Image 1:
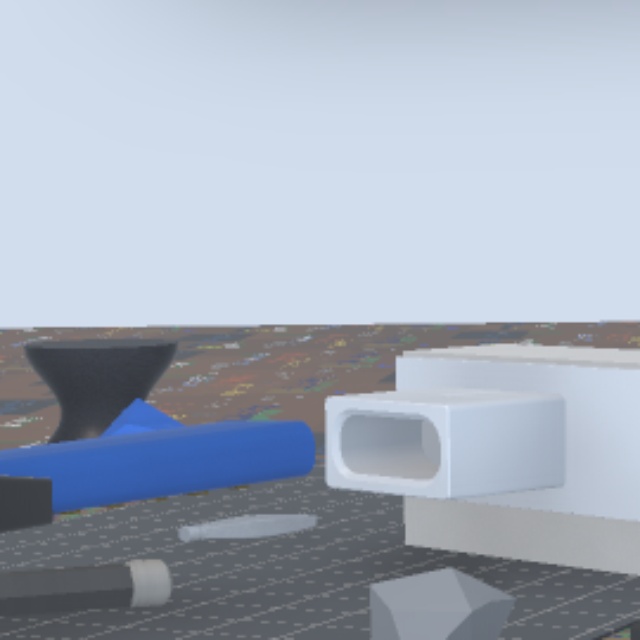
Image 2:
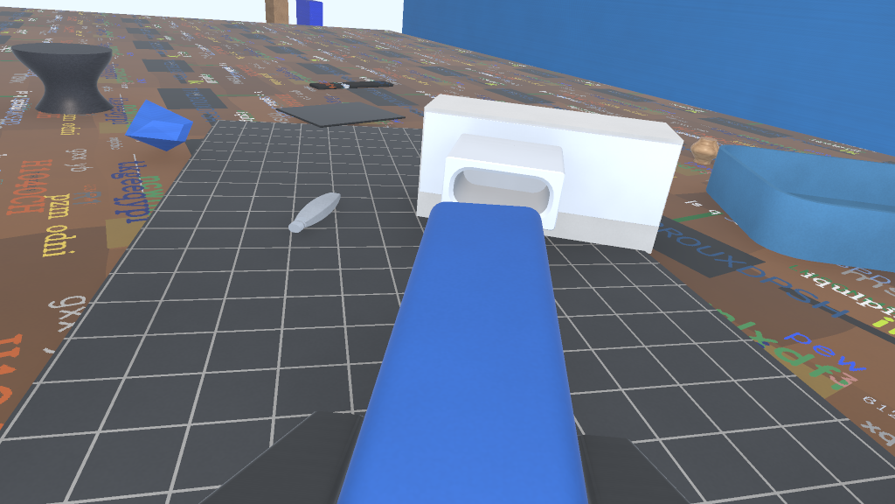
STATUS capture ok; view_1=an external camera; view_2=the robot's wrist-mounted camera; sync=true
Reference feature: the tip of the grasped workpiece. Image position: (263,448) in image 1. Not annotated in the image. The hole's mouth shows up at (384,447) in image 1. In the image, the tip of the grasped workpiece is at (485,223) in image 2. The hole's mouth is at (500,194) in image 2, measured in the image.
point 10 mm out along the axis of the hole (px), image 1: (352,450)
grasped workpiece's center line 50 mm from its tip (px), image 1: (93,472)
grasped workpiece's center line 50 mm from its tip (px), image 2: (477,319)
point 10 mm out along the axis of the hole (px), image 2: (498,204)
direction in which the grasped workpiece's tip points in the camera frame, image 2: [0.09, -0.44, 0.89]
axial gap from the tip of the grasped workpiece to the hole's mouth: 34.3 mm
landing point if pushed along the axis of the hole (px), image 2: (495,187)
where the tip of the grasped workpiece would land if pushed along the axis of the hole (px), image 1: (378,437)
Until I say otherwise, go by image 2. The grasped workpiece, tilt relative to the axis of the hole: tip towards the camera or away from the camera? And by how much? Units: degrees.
towards, 1 degree
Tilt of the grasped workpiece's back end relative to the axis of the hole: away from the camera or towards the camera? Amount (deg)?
away, 1 degree
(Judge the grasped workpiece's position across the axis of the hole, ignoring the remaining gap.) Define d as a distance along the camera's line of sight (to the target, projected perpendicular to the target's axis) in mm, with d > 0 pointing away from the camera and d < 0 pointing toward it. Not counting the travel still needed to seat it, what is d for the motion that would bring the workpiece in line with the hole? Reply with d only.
2.0
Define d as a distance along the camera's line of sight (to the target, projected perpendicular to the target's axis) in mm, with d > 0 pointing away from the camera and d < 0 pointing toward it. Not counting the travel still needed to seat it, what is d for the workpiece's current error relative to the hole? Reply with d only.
-2.0
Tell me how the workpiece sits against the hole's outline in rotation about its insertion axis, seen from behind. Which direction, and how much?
Counterclockwise, 3 degrees
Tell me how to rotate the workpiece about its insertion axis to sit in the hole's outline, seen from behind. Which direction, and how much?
Clockwise, 3 degrees
